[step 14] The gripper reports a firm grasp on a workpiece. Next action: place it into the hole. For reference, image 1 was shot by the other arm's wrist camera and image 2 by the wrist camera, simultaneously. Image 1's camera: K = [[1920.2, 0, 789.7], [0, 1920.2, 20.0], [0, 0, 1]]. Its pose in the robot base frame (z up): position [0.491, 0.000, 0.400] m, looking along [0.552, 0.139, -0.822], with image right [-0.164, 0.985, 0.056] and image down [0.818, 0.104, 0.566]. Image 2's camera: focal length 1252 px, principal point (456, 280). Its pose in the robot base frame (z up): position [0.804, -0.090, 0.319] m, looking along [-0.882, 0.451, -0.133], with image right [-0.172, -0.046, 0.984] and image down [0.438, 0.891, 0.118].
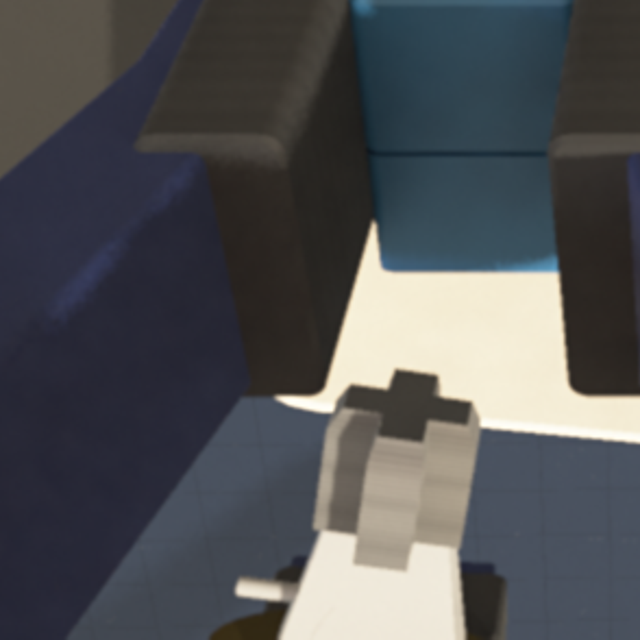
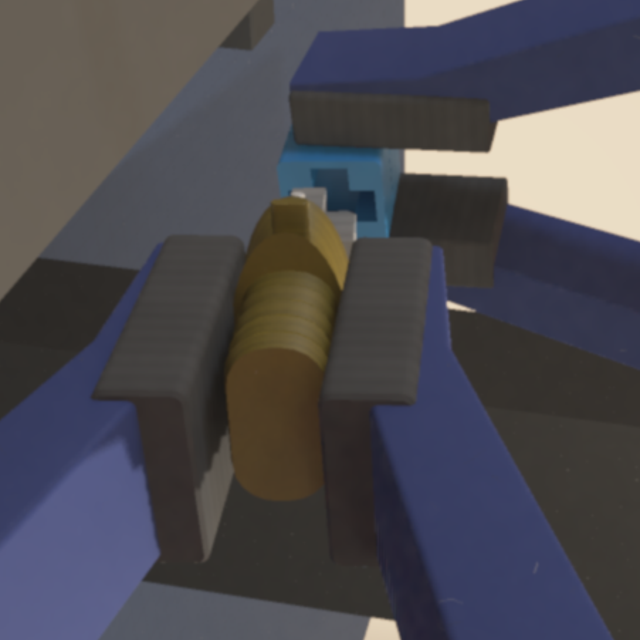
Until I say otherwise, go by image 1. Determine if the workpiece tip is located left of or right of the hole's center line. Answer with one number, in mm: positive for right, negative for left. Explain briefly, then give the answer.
Tip at (408, 404), hole at (498, 213)
Gap along the axis ≈ 21.2 mm
Pushed straight in, it lands at (387, 216)
Its miss has a component of 111.6 px left
Scale that way ≈ 11.32 px/mm
Offset = 111.6 / 11.32 = 9.9 mm
=> -9.9

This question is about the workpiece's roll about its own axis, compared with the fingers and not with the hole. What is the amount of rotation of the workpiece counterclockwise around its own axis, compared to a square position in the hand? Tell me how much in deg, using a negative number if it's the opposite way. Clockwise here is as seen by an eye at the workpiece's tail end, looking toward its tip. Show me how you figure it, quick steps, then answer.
Across its tip, its midline runs from (346, 395) to (470, 413)
Square in the fingers, that would run from (346, 395) to (470, 413)
So it's rolled about 0°
=> 0

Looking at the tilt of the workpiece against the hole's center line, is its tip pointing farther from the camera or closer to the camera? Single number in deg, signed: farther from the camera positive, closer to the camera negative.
4
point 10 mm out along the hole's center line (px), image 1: (506, 304)
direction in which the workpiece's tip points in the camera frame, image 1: [0.20, -0.91, -0.35]
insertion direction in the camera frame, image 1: [0.00, -0.89, -0.46]
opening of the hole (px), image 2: (332, 206)
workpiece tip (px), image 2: (312, 224)
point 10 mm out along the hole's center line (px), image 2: (325, 237)
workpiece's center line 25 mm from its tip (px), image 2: (301, 288)
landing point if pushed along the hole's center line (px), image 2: (330, 157)
